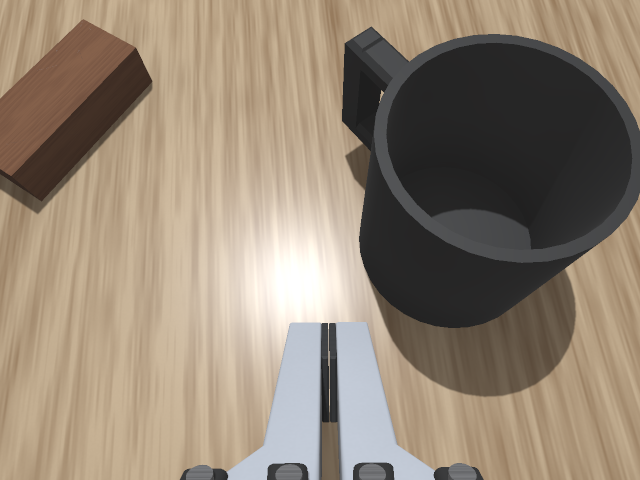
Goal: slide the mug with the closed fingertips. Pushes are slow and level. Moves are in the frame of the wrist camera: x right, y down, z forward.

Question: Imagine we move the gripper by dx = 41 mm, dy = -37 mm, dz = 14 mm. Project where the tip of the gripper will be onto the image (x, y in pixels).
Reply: (458, 225)

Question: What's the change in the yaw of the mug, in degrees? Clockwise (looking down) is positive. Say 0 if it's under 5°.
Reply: -17
